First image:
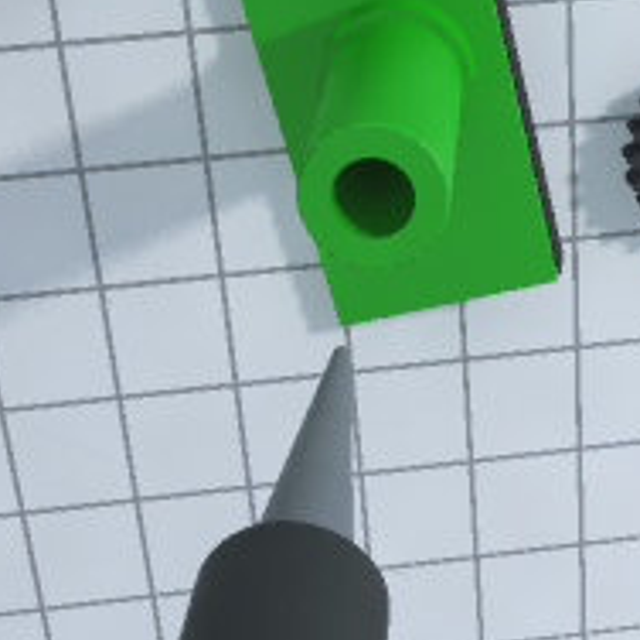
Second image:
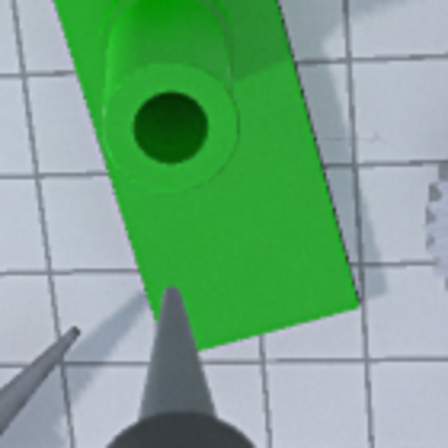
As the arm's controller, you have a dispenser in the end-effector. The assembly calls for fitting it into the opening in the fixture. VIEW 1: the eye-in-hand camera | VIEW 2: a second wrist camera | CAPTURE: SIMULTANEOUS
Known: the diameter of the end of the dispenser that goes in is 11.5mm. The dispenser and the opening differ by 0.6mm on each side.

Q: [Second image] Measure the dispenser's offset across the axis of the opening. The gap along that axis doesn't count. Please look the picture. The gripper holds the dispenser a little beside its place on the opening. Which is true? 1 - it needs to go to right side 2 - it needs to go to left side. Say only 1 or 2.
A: 1

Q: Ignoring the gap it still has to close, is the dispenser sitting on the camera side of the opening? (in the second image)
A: No

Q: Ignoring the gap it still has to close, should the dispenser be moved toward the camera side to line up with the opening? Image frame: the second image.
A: Yes
